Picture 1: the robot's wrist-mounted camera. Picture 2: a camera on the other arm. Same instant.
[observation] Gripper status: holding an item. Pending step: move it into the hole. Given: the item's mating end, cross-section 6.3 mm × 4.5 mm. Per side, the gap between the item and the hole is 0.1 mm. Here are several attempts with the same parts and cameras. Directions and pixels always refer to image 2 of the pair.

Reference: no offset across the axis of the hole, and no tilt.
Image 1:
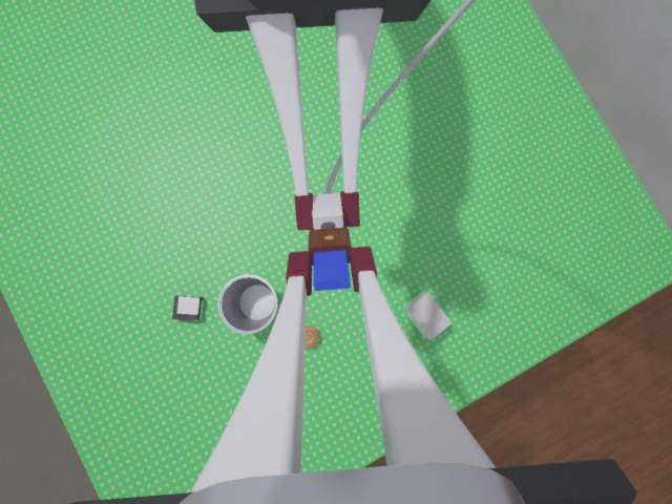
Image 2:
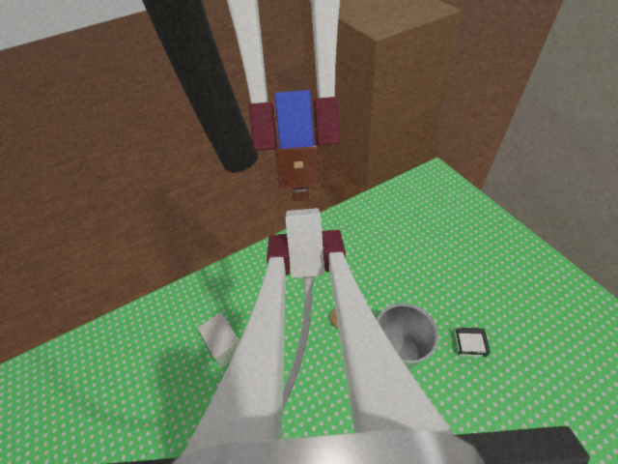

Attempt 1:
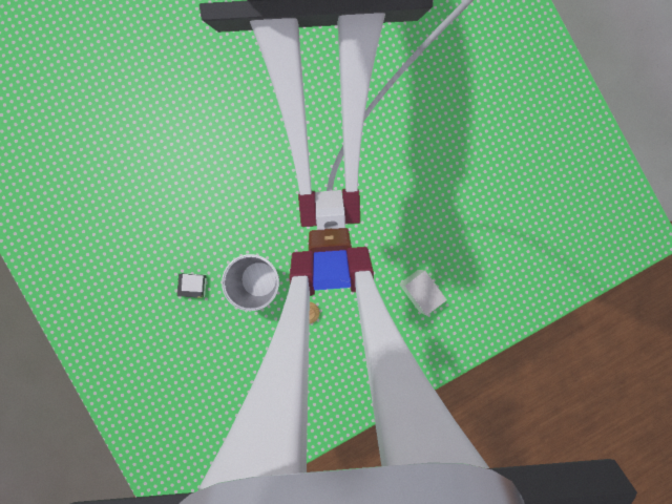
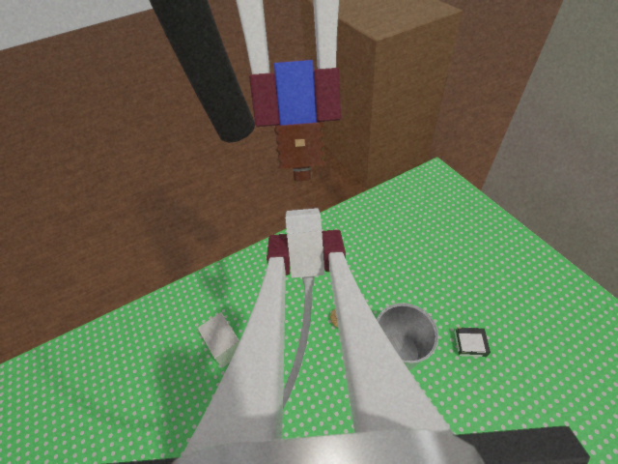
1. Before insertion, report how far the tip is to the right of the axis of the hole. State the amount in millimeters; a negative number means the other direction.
1
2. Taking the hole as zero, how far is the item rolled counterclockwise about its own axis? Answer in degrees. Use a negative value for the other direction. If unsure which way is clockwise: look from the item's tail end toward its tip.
0
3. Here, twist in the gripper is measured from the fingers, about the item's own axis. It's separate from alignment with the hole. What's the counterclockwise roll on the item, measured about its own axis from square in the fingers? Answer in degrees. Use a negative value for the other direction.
0
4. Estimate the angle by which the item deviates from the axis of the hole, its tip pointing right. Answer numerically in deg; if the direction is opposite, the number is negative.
0
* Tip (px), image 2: [302, 179]
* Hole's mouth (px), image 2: [302, 212]
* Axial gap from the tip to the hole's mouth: 13 mm

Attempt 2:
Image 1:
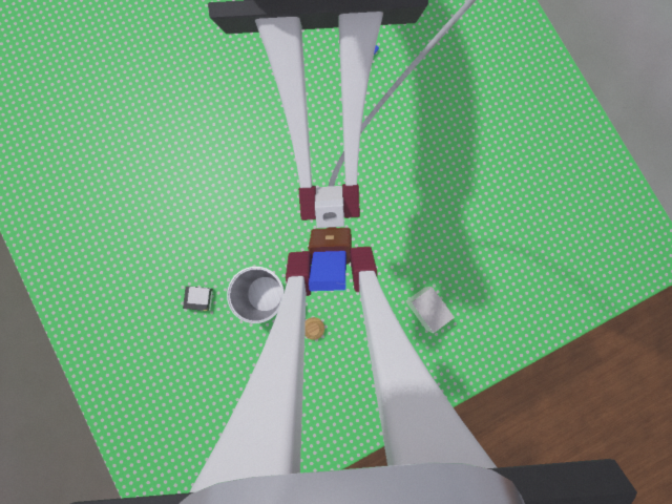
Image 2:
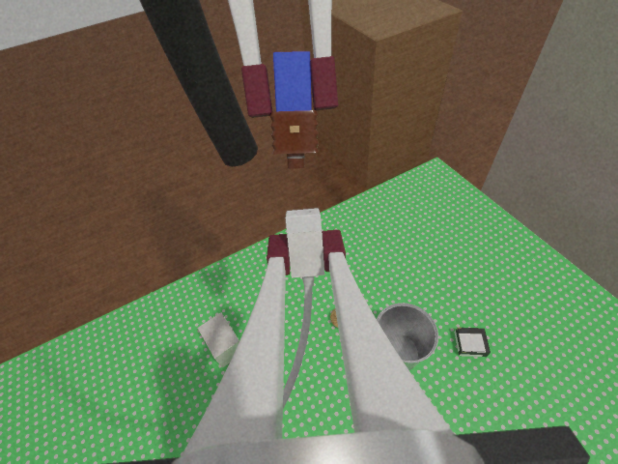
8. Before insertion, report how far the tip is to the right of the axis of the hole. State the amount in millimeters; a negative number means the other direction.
-1
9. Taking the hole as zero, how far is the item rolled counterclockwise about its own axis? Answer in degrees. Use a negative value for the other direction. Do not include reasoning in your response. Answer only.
0
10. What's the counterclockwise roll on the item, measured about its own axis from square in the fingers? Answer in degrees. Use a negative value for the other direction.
0
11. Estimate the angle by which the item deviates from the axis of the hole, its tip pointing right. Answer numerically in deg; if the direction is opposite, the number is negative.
-3
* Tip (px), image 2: [296, 168]
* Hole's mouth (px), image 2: [302, 212]
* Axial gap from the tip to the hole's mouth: 17 mm

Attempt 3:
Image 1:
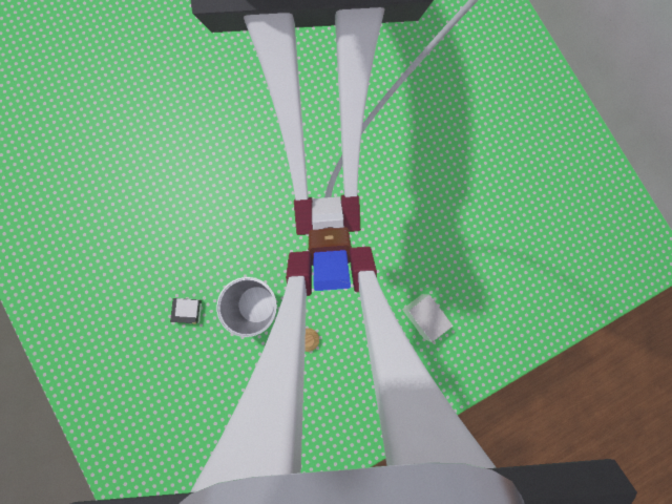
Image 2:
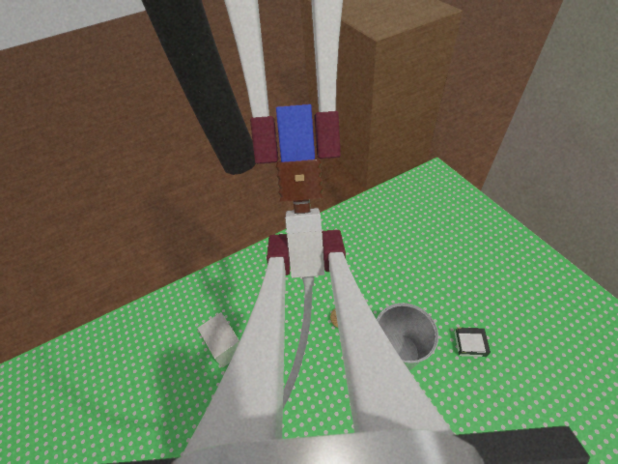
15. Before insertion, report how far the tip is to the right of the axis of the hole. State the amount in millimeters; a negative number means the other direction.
0
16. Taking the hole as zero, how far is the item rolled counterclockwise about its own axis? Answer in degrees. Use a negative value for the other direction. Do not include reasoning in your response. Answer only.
0
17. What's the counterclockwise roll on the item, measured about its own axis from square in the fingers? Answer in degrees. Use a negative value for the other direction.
0
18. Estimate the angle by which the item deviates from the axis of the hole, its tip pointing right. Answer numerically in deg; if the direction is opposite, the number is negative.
0
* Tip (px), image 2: [302, 211]
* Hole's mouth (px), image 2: [302, 212]
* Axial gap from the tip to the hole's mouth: 0 mm
